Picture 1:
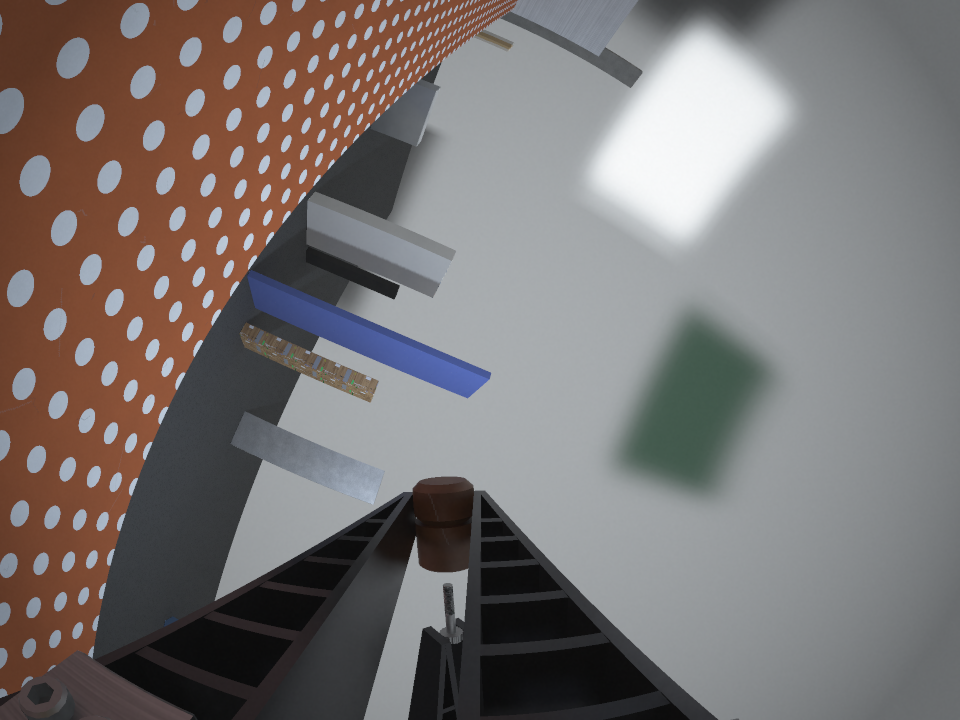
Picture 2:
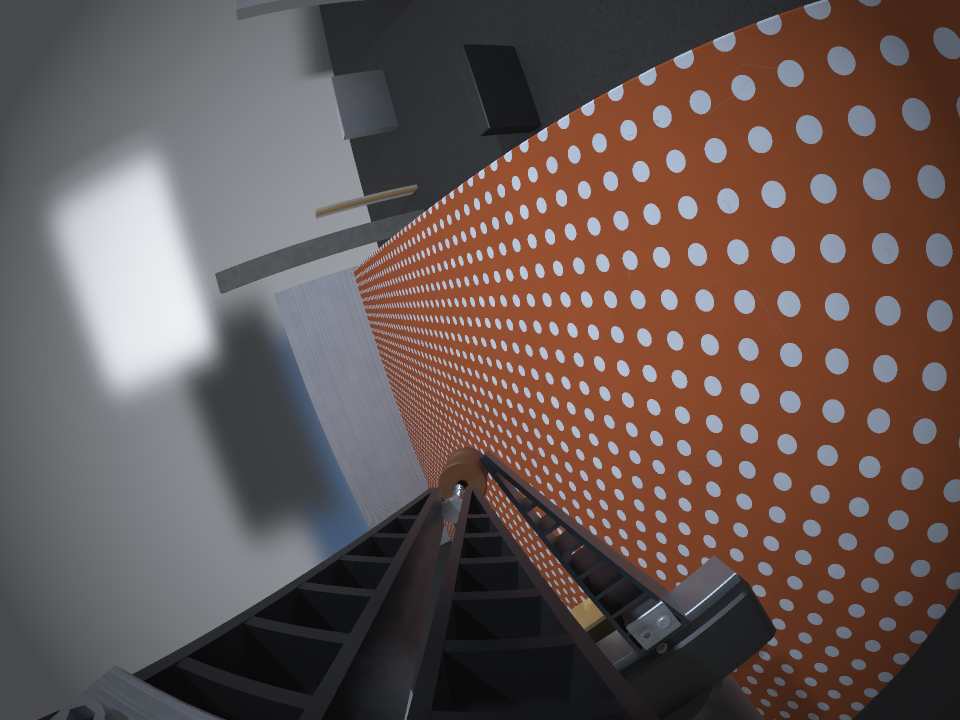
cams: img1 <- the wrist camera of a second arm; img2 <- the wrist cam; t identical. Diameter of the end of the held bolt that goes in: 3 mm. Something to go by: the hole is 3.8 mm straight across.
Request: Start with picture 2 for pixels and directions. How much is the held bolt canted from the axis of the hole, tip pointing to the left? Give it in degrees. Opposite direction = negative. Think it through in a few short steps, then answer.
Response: Tip at (459, 488)
10 mm back along its center line: (456, 499)
If it were straight, that would be at (456, 499)
The difference has a component of 0.5 px to the right
At about 3.4 px/mm, that's 0.5 / 3.4 = 0.1 mm
Its tail end leans asin(0.1 / 10) = 1° that way, so its tip points to the left
Final answer: 1
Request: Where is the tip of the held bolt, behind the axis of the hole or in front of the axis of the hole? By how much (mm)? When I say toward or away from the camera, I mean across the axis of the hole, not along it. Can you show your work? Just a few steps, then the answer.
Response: Picture 2: tip at (459, 488), hole at (462, 485)
Picture 1: tip at (447, 584), hole at (448, 561)
Let g be the gap along the axis, d the offset away from picture 2's camera, and s the offset to the right in picture 2
s ≈ -0.8 mm
In picture 2 it looks 1.0 mm out along the axis: 0.34 g + 0.94 d + 0.01 s = 1.0
In picture 1 it looks 7.0 mm out along the axis: 0.93 g + 0.26 d + 0.27 s = 7.0
Solving: g = 8.3 mm, d = -1.9 mm
Final answer: 1.9 mm in front
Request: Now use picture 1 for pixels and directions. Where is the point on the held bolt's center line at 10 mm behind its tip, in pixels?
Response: (449, 613)
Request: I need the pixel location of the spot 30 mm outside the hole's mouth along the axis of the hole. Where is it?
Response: (456, 646)
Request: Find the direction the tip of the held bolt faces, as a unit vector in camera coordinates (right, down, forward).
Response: [-0.04, -0.99, 0.14]
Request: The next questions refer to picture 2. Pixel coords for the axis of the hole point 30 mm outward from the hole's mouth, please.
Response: (453, 522)
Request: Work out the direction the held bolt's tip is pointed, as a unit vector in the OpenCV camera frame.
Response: [0.02, -0.02, 1.00]
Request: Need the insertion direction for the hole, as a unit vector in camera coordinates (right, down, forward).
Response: [0.04, -0.02, 1.00]
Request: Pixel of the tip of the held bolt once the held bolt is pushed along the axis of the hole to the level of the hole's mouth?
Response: (461, 480)
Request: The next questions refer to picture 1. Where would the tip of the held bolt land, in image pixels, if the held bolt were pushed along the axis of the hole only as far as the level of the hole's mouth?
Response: (445, 559)
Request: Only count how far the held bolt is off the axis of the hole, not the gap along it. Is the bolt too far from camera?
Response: Yes
